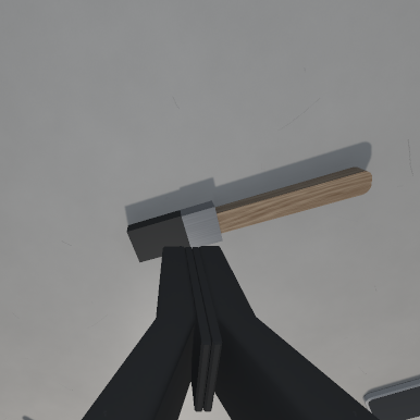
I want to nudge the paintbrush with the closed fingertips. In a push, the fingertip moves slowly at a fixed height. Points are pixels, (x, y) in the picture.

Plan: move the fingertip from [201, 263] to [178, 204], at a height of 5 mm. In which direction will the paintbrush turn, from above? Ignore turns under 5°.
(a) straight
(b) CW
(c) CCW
b

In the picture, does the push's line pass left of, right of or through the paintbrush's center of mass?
Left of it

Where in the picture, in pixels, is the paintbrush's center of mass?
[227, 217]
